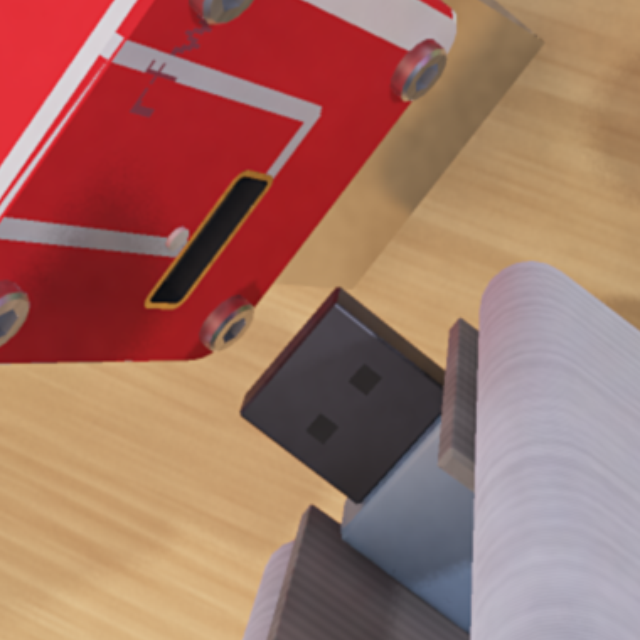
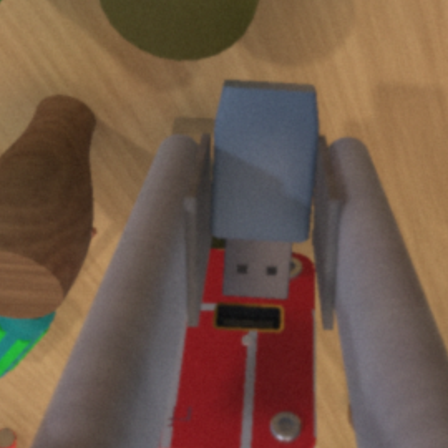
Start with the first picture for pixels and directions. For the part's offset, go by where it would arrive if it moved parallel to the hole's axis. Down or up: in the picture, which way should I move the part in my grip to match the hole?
up
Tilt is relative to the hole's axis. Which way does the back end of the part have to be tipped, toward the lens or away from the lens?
Toward the lens
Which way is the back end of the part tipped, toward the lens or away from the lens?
Away from the lens
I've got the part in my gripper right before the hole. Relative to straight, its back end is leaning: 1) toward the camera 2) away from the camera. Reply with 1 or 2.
2
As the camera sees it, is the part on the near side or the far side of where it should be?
the near side
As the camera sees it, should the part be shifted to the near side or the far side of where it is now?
the far side
